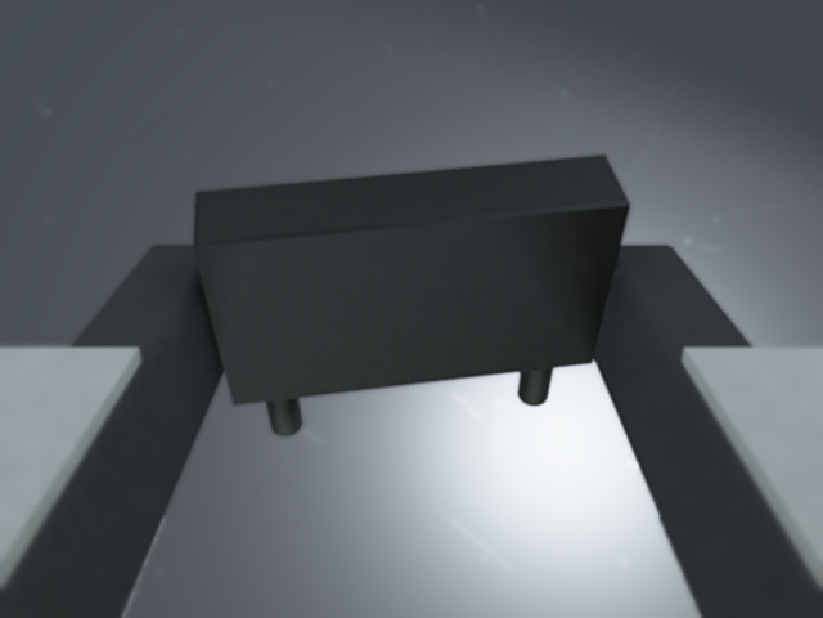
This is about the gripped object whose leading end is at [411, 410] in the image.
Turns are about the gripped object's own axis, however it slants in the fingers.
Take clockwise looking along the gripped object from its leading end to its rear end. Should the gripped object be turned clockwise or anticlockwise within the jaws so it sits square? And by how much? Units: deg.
Anticlockwise, 8 deg
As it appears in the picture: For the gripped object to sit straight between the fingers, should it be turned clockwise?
Yes
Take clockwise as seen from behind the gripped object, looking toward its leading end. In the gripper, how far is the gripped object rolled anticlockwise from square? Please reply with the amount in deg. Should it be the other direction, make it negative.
8
